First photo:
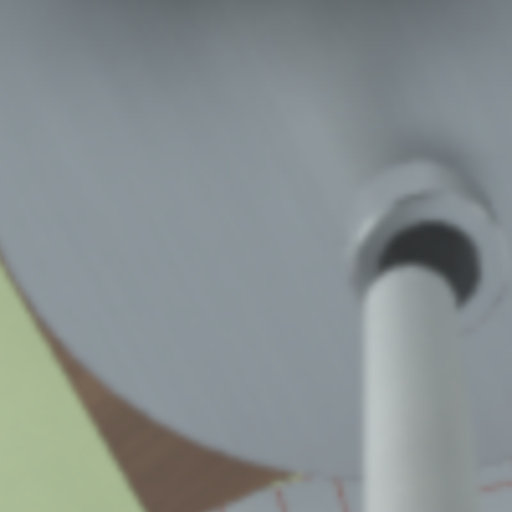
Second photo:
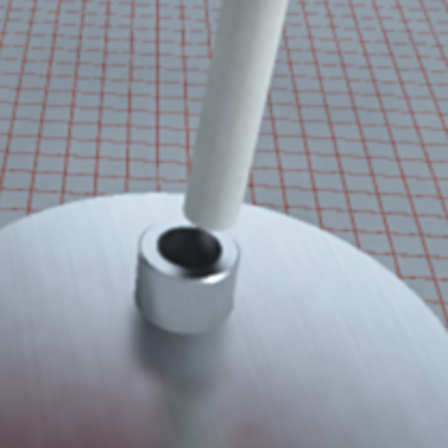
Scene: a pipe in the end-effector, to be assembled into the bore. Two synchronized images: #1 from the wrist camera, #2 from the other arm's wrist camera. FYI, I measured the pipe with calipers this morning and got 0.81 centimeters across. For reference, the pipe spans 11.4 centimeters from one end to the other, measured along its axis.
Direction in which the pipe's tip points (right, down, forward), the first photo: [0.03, -0.38, 0.92]

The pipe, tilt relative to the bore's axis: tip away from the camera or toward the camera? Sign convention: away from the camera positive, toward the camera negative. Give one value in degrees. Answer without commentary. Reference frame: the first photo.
1.1

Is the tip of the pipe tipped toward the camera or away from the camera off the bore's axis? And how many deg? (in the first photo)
Away, 1.1°
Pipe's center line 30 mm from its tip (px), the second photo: (247, 33)
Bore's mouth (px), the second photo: (189, 247)
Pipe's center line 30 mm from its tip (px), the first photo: (420, 451)
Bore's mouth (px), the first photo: (430, 270)

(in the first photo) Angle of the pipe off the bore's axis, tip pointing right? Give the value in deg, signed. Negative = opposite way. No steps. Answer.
3.5

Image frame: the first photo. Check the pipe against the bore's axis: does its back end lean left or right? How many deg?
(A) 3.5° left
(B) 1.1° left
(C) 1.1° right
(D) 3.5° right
A
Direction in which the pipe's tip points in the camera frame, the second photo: [-0.09, 0.83, 0.56]
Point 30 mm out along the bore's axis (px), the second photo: (209, 70)
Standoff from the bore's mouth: 5.7 mm
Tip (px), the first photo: (410, 309)
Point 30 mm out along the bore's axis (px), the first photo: (466, 401)
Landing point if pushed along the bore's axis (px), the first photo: (405, 287)

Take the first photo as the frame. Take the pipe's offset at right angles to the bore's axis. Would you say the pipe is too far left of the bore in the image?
Yes

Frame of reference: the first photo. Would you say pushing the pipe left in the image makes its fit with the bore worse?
Yes
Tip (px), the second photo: (210, 213)

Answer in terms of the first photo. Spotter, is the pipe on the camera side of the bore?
No
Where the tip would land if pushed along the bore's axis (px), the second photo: (206, 243)

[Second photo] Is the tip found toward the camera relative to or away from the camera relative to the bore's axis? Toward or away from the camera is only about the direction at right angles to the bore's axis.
Away

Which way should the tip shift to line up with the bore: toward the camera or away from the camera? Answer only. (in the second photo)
Toward

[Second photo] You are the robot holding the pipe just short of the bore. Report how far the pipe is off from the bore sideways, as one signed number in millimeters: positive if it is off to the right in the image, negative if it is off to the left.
+2.4 mm
